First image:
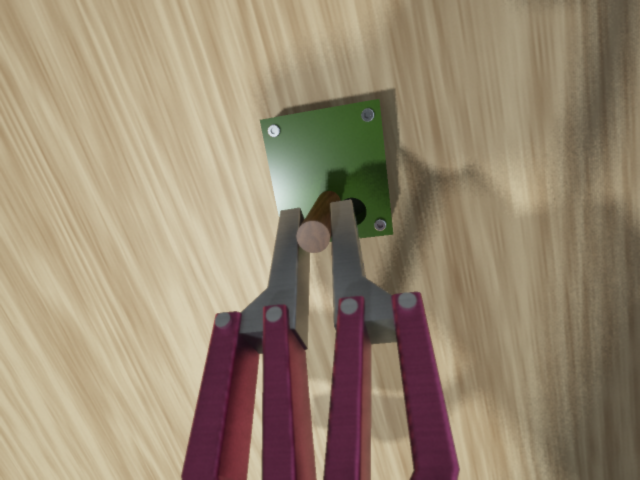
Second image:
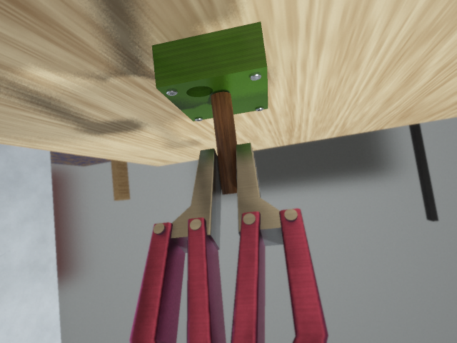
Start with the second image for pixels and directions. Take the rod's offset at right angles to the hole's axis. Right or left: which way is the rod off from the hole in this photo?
It's off to the right.
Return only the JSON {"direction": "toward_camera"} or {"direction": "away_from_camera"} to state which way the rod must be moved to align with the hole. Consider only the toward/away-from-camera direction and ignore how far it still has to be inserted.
{"direction": "toward_camera"}
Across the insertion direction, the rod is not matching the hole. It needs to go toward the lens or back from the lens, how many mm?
Toward the lens, 4.3 mm.
